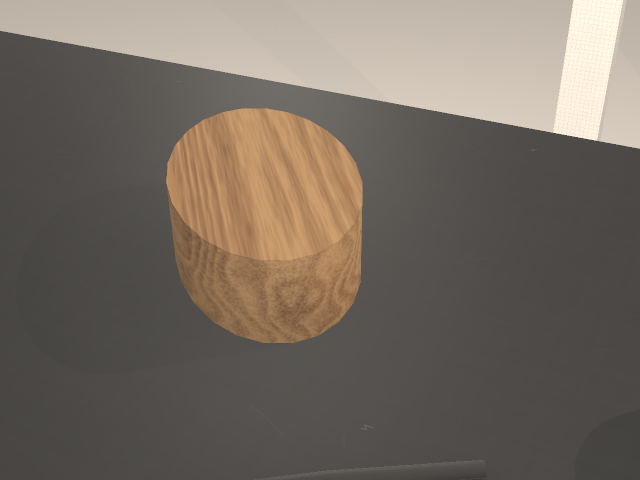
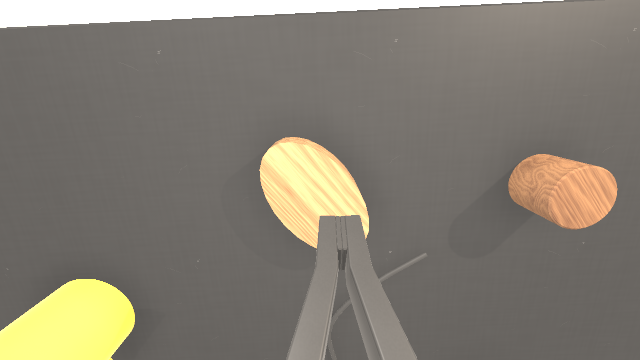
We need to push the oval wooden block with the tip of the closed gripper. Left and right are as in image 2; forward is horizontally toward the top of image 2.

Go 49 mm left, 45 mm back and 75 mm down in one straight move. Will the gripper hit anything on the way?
No
